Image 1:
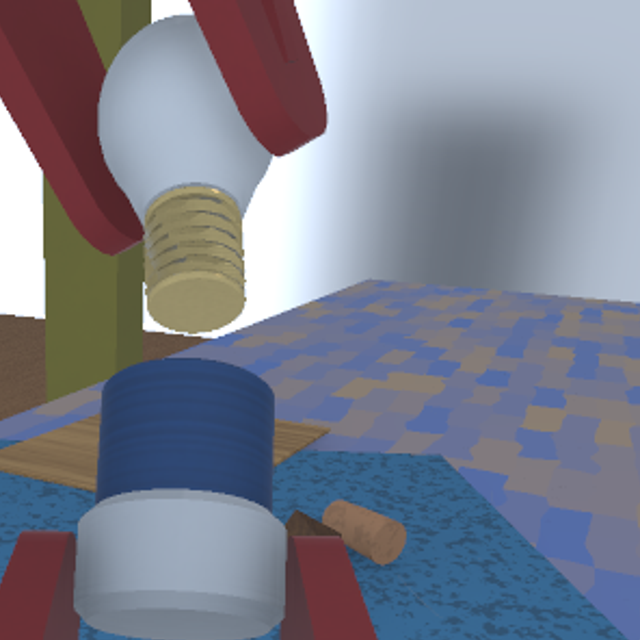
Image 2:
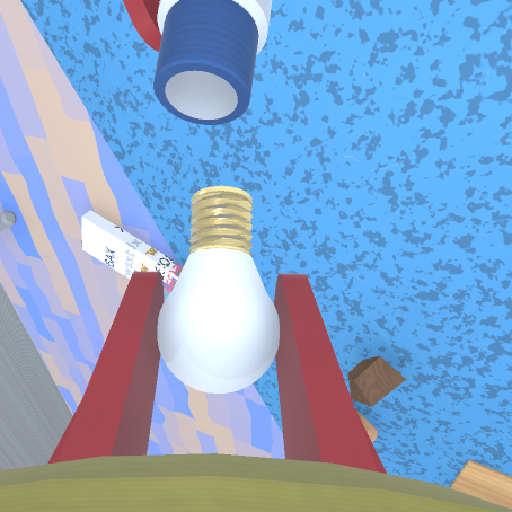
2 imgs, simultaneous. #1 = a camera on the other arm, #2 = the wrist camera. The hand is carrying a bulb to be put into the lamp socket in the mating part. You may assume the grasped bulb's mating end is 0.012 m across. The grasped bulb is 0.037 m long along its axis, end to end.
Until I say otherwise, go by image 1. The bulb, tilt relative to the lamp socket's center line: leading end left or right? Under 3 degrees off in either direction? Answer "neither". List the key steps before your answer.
Leading end at [196, 307]
30 mm back along its center line: [187, 95]
If it were straight, that would be at [206, 79]
The difference has a component of 18.0 px left
At about 8.11 px/mm, that's 18.0 / 8.11 = 2.2 mm
Its rear end leans asin(2.2 / 30) = 4° that way, so its leading end points right
Answer: Right

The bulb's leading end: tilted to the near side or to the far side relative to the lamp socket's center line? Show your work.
Leading end at [196, 307]
30 mm back along its center line: [187, 95]
If it were straight, that would be at [206, 79]
The difference has a component of 15.0 px to the far side
At about 6.14 px/mm, that's 15.0 / 6.14 = 2.4 mm
Its rear end leans asin(2.4 / 30) = 5° that way, so its leading end points to the near side
Answer: Near side

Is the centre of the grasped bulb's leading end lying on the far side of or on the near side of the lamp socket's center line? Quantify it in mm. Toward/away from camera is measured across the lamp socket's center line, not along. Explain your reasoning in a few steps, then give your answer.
Image 1: leading end at [196, 307], lamp socket at [188, 395]
Image 2: leading end at [222, 198], lamp socket at [201, 97]
Let g be the gap along the axis, d the offset away from image 1's camera, and s the offset to the right in image 1
s ≈ 0.4 mm
In image 1 it looks 10.0 mm out along the axis: 0.91 g - 0.41 d = 10.0
In image 2 it looks 16.6 mm out along the axis: 0.81 g + 0.4 d + 0.43 s = 16.6
Solving: g = 15.4 mm, d = 9.8 mm
Answer: Far side, 9.8 mm
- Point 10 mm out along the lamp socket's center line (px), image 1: [192, 305]
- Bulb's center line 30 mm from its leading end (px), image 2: [217, 354]
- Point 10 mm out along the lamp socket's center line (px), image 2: [193, 146]
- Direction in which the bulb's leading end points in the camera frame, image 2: [0.03, -0.99, 0.17]
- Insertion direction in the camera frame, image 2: [0.14, -0.97, 0.18]
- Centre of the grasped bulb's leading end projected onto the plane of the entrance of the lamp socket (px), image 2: [232, 126]
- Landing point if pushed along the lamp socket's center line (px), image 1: [190, 433]
